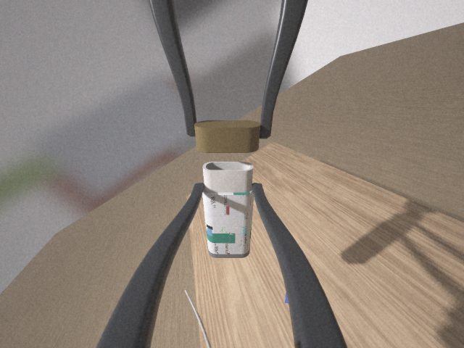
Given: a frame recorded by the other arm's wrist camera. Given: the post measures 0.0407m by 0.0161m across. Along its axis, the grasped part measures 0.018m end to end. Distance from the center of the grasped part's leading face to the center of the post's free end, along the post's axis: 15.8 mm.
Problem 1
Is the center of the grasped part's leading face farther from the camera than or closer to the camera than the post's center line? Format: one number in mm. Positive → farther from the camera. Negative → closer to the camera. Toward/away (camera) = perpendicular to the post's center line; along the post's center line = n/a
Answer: 0
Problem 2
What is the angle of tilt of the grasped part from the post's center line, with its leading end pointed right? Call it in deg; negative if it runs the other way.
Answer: 0
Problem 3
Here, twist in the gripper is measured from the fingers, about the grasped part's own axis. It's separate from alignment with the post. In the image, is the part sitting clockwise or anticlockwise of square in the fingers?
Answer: anticlockwise
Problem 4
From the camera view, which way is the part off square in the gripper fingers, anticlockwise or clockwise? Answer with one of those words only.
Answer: anticlockwise
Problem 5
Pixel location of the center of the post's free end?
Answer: (228, 166)
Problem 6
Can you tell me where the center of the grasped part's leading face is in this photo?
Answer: (227, 147)
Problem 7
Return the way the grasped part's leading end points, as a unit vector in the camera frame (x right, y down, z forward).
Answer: [0.00, 0.87, 0.49]
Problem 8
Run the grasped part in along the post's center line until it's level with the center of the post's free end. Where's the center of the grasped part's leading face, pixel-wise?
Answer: (228, 165)
